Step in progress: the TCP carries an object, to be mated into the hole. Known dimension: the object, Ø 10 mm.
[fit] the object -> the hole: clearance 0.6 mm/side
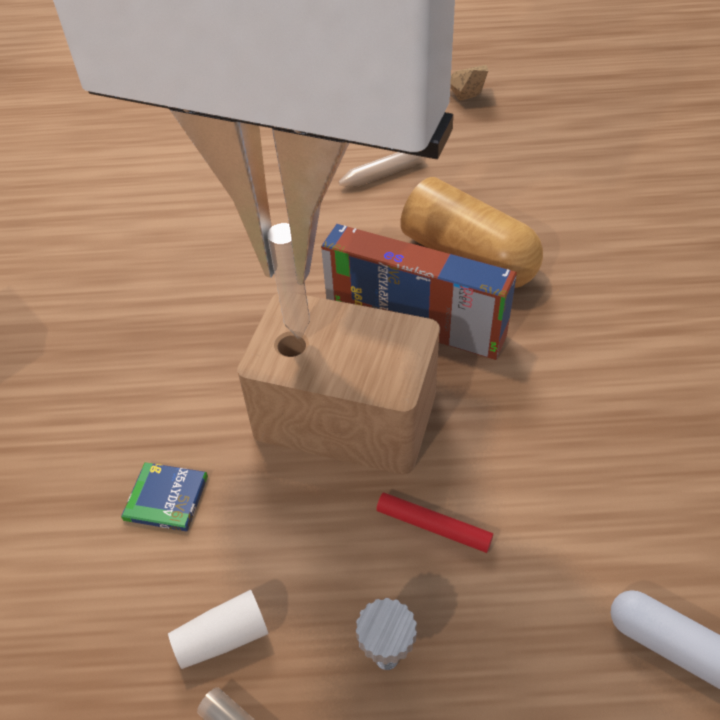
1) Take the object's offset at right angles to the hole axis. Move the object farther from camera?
Yes

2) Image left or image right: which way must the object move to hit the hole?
Image left

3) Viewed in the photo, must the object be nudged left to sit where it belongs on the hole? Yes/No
Yes
